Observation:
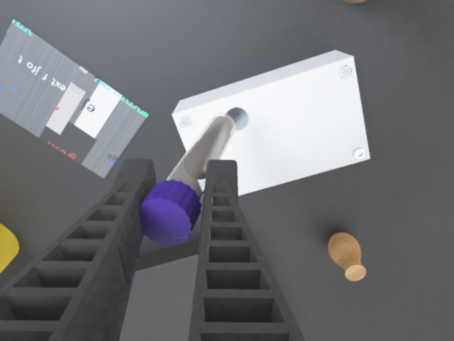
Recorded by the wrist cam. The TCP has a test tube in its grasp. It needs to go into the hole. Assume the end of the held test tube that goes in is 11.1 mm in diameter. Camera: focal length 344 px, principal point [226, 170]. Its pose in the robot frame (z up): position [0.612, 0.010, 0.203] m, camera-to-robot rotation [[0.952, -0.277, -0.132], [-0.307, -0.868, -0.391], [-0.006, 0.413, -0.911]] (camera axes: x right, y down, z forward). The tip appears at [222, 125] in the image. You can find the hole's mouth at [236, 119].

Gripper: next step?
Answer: Tilt the test tube's rear end 11 degrees right and 3 degrees up in the image, pivoting on its tip. Move the test tube 6.4 mm right and 7.8 mm down in the image. Then push it straight in.

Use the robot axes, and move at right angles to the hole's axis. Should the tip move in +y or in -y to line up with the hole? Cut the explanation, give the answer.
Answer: -y

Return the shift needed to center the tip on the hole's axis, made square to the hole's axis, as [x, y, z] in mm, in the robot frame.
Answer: [3.7, -9.4, 0.0]

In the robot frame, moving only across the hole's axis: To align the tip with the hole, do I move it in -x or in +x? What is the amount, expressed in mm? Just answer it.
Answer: 3.7 mm +x

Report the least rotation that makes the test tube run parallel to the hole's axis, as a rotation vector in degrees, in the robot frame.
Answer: [0, 11, 0]

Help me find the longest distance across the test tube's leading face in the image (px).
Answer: 25

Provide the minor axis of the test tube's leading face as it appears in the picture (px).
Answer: 22

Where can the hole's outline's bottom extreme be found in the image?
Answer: [236, 131]

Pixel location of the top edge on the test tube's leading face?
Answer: [222, 113]

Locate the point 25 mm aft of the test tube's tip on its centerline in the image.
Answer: [207, 150]

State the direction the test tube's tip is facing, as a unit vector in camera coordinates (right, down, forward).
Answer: [0.20, -0.45, 0.87]

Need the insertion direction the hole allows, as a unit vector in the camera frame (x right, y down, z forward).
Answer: [0.01, -0.41, 0.91]

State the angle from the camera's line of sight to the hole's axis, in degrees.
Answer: 16

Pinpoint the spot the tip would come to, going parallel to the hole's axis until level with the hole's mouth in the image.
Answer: [224, 104]
